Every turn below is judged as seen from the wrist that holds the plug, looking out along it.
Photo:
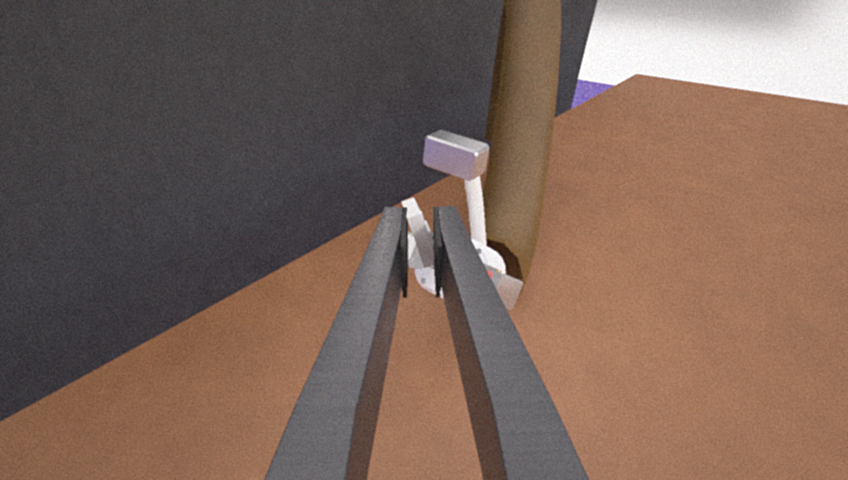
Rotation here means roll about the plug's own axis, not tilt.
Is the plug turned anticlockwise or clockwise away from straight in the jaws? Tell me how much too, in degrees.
anticlockwise, 16°
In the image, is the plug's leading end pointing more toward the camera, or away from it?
away
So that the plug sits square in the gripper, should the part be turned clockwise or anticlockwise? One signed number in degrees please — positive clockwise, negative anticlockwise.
16
